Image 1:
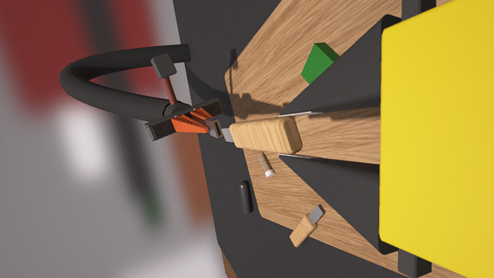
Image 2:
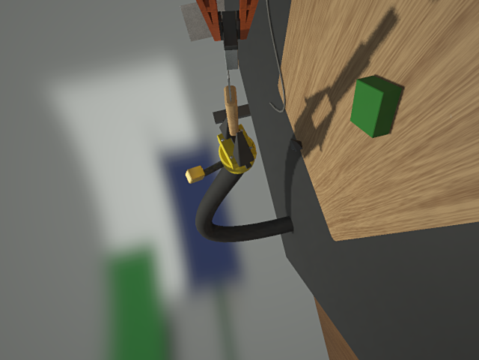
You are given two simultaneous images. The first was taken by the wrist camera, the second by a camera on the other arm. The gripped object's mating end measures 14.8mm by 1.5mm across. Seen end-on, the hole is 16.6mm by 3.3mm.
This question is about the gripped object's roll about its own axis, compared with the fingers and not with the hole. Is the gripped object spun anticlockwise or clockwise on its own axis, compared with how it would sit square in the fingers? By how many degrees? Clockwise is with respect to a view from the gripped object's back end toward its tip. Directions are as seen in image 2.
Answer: 22 degrees anticlockwise

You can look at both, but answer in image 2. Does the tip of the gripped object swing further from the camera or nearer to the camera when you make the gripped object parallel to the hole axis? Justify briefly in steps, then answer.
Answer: Tip at [227, 70]
50 mm back along its center line: [231, 100]
If it were straight, that would be at [230, 93]
The difference has a component of 7.2 px nearer to the camera
At about 0.94 px/mm, that's 7.2 / 0.94 = 7.7 mm
Its back end leans asin(7.7 / 50) = 9° that way, so its tip points further from the camera
So: Nearer

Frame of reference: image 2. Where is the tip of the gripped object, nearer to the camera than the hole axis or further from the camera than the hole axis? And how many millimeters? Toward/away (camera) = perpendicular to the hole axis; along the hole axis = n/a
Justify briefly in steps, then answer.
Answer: Image 2: tip at [227, 70], hole at [231, 54]
Image 1: tip at [223, 134], hole at [217, 128]
Let g be the gap along the axis, d the offset away from image 2's camera, and s the offset to the right in image 2
s ≈ -3.9 mm
In image 2 it looks 11.6 mm out along the axis: 0.49 g - 0.87 d - 0.02 s = 11.6
In image 1 it looks 8.3 mm out along the axis: 0.37 g + 0.59 d + 0.72 s = 8.3
Solving: g = 26.9 mm, d = 1.9 mm
So: 1.9 mm further

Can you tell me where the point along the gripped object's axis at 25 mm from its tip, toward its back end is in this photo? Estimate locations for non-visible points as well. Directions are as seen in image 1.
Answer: [232, 134]

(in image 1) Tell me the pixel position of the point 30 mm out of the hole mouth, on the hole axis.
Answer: [227, 132]

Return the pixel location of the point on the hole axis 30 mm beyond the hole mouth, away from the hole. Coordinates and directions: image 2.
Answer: [232, 74]

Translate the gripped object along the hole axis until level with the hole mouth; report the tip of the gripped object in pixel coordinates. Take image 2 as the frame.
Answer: [225, 52]

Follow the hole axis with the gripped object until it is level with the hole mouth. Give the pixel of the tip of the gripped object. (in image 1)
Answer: [215, 131]
